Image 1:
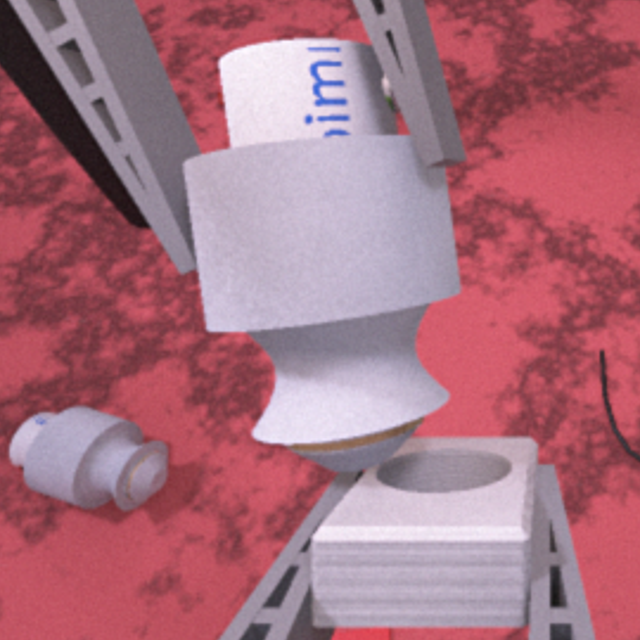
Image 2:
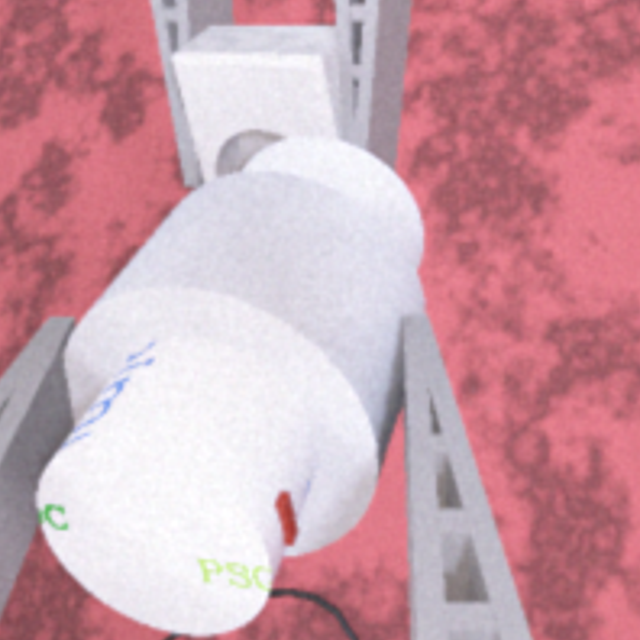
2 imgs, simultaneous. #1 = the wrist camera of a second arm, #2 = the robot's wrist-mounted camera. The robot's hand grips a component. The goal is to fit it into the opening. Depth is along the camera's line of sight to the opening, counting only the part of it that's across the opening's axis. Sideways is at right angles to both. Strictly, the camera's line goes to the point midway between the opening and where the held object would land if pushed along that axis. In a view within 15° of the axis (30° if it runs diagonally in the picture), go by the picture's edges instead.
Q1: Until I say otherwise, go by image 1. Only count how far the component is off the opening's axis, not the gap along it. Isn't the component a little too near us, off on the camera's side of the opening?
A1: No
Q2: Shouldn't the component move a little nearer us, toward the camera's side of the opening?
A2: Yes
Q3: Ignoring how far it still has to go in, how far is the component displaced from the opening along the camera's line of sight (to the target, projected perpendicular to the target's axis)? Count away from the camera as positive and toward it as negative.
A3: +4 mm
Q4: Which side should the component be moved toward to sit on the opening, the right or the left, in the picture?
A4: right
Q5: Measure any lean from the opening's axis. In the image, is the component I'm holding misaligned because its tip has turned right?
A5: Yes
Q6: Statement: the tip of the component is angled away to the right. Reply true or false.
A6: true
